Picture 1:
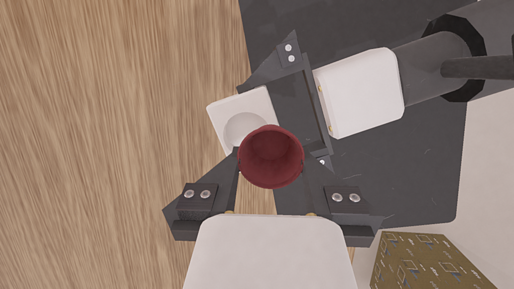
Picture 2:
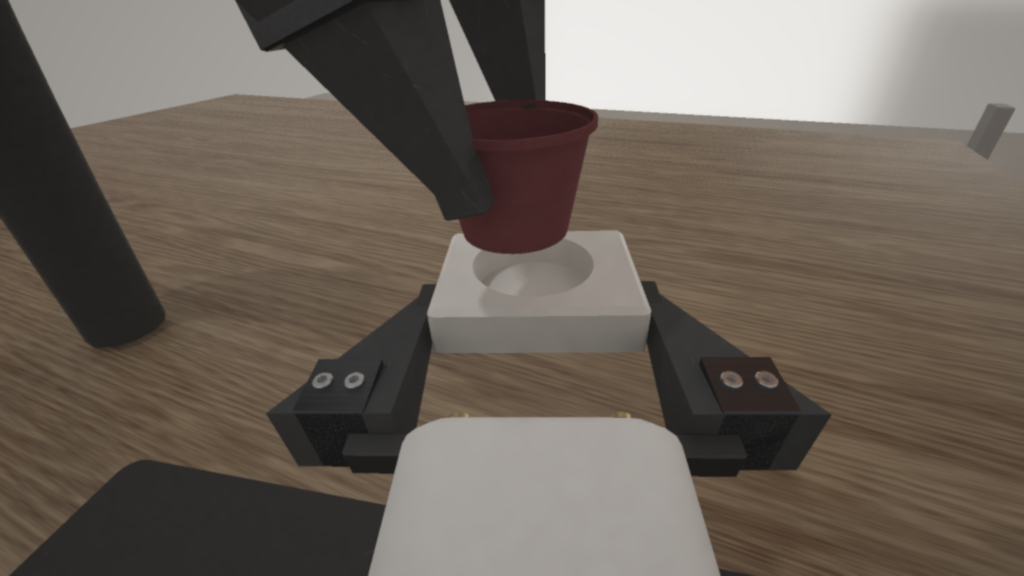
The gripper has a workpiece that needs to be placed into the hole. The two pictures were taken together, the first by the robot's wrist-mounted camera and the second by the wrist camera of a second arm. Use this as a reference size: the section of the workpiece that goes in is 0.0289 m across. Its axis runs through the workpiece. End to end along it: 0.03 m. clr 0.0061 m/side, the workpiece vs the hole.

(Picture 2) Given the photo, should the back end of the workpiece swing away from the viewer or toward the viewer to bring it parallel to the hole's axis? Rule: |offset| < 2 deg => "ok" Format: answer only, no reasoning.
ok

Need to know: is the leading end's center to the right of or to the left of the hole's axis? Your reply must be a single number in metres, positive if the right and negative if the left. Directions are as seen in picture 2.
-0.005

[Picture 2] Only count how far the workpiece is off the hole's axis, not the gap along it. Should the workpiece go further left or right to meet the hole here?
right

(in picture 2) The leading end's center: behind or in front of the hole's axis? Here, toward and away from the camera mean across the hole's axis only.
In front

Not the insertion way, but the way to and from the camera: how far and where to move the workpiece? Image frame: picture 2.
20 mm farther from the camera

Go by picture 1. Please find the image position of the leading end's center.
[270, 142]

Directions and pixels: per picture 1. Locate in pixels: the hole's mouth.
[247, 135]

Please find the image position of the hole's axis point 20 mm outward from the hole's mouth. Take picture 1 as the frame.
[244, 144]

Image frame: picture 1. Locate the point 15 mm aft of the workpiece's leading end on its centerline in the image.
[270, 150]

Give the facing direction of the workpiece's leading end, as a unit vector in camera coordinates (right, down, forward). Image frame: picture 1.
[0.06, -0.32, 0.95]

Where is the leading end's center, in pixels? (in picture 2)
[515, 228]

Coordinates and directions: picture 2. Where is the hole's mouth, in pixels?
[532, 262]

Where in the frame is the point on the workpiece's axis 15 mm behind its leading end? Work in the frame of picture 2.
[513, 176]

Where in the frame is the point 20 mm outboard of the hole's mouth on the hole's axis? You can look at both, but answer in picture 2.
[531, 207]

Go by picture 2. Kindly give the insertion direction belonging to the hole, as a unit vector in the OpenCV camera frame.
[0.04, 0.85, 0.53]

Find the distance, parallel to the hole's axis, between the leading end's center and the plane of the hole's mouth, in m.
0.023 m

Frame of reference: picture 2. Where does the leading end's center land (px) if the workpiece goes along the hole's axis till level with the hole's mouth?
[518, 295]

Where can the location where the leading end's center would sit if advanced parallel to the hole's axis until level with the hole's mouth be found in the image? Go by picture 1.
[270, 133]

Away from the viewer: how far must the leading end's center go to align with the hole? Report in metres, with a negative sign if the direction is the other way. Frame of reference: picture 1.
0.006

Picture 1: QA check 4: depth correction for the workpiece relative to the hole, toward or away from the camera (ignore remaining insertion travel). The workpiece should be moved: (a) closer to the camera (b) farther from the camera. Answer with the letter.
b
